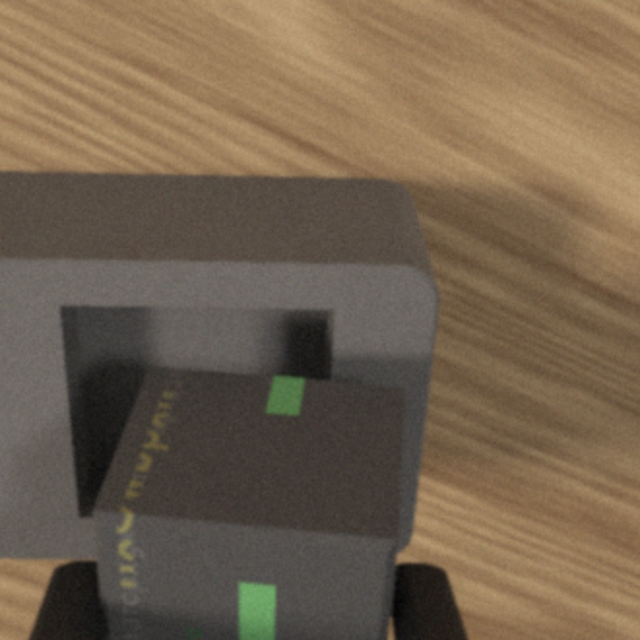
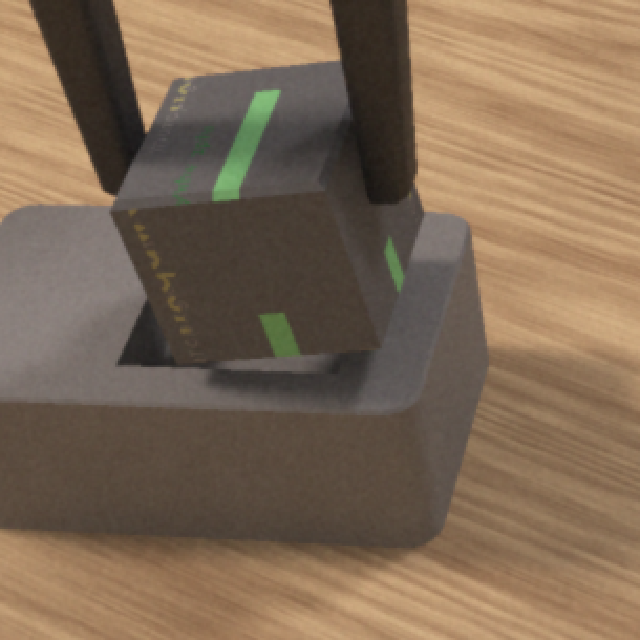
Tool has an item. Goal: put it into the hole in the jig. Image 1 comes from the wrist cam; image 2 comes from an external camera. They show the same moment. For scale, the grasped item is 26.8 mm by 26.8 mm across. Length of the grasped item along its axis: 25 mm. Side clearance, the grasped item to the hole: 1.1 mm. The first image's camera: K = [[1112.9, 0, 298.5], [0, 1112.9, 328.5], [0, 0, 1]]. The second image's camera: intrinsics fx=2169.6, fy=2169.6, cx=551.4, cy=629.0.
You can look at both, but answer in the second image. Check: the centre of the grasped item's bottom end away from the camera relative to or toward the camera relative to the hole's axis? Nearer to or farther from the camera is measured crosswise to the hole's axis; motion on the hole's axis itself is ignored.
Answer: Toward
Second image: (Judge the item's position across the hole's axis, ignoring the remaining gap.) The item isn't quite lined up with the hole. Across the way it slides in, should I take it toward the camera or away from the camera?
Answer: away
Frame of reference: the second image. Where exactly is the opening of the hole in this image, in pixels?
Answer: (254, 297)
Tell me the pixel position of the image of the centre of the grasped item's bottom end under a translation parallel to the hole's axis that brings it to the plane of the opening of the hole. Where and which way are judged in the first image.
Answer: (274, 448)
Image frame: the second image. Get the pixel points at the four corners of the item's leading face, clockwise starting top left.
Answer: (238, 239), (418, 223), (377, 349), (187, 363)
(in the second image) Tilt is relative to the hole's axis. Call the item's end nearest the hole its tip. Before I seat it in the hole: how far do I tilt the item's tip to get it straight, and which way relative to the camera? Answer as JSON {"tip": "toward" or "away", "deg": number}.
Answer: {"tip": "away", "deg": 2}
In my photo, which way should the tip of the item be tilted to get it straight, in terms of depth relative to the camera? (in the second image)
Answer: Away from the camera
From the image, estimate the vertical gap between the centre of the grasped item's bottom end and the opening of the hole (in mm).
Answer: 4.2
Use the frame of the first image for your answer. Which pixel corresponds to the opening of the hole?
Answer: (199, 419)
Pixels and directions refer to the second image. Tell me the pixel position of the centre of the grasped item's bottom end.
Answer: (305, 292)
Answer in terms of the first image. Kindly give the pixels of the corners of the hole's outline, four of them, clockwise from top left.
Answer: (59, 305), (335, 309), (323, 519), (78, 517)
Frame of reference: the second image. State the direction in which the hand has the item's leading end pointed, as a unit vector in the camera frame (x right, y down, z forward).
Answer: [0.22, 0.68, 0.70]
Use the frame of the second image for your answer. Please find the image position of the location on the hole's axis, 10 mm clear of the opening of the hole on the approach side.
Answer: (240, 234)
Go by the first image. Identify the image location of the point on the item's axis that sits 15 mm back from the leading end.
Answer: (256, 566)
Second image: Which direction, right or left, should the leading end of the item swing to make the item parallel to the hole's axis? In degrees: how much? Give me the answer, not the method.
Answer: 7 degrees left
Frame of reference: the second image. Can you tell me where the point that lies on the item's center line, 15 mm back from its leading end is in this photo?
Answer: (268, 195)
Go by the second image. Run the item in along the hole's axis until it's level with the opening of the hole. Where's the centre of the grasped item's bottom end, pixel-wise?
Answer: (310, 318)
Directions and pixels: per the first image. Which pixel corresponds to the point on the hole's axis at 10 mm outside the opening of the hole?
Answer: (195, 475)
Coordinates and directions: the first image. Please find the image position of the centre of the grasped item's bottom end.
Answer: (274, 471)
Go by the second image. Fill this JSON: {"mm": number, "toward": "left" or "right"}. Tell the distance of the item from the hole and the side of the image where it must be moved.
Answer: {"mm": 6.4, "toward": "left"}
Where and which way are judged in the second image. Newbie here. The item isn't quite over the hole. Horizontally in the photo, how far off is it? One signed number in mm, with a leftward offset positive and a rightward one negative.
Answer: -6.4 mm
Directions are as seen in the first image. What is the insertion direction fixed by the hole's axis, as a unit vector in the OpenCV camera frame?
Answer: [-0.03, -0.52, 0.85]
